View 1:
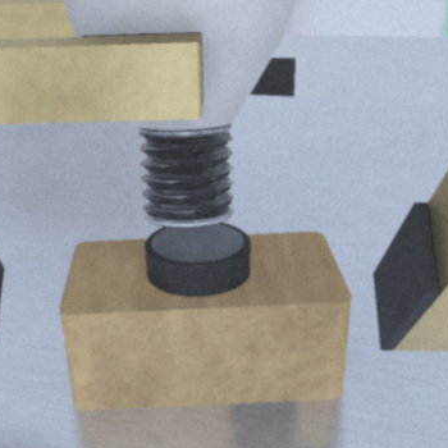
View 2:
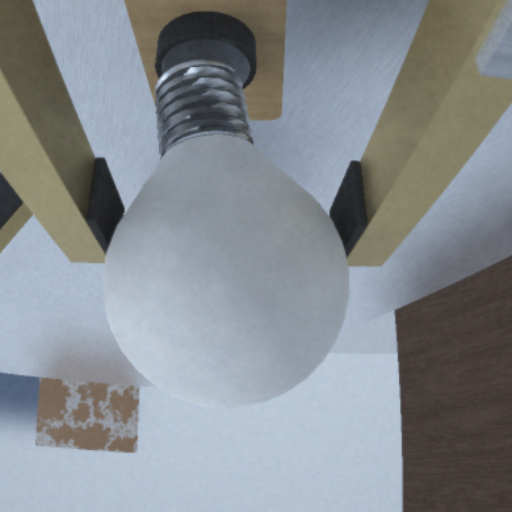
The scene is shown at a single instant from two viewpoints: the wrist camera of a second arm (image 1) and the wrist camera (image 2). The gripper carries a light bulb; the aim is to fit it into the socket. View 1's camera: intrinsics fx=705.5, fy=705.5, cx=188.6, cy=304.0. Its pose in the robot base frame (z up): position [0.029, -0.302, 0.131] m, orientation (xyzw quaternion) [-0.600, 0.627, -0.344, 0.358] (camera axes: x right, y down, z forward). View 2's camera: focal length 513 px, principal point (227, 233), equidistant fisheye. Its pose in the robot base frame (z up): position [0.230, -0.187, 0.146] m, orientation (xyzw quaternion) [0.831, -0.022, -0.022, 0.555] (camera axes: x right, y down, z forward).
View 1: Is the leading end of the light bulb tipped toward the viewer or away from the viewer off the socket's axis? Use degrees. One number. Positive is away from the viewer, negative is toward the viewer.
-9
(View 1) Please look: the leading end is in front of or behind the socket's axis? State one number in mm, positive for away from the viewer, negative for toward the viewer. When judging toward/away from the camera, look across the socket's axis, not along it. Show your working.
View 1: leading end at (188, 217), socket at (197, 241)
View 2: leading end at (197, 86), socket at (205, 69)
Let g be the gap along the axis, d the offset away from view 1's camera, and s the offset to the right in view 1
s ≈ -2.2 mm
In view 1 it looks 6.9 mm out along the axis: 0.9 g + 0.43 d = 6.9
In view 2 it looks -2.0 mm across the axis (right is positive): 0.99 d + 0.11 s = -2.0
Solving: g = 8.5 mm, d = -1.8 mm
Final answer: -1.8
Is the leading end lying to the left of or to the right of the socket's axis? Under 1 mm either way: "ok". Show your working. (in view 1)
Leading end at (188, 217), socket at (197, 241)
Gap along the axis ≈ 8.5 mm
Pushed straight in, it lands at (189, 244)
Its miss has a component of 7.7 px to the left
Scale that way ≈ 3.45 px/mm
Offset = 7.7 / 3.45 = 2.2 mm
Final answer: Left
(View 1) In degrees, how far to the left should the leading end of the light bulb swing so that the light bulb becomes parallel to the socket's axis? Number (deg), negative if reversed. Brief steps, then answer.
Leading end at (188, 217)
50 mm back along its center line: (181, 26)
If it were straight, that would be at (181, 29)
The difference has a component of 0.1 px to the right
At about 3.98 px/mm, that's 0.1 / 3.98 = 0.0 mm
Its back end leans asin(0.0 / 50) = 0° that way
Final answer: 0
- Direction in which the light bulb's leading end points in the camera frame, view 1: [0.04, 0.93, 0.37]
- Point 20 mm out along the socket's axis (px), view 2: (203, 123)
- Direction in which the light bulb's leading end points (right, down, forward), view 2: [-0.14, -0.91, 0.38]
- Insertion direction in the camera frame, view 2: [0.01, -0.92, 0.38]
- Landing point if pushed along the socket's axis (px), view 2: (199, 65)
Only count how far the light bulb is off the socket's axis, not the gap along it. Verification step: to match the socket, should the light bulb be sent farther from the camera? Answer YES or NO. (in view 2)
YES
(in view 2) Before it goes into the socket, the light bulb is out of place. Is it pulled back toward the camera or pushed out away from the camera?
Pulled back
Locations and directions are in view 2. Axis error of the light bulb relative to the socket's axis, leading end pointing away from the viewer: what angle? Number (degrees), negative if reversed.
1
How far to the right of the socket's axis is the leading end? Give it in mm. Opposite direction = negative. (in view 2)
-2.0
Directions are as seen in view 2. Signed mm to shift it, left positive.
-2.0 mm
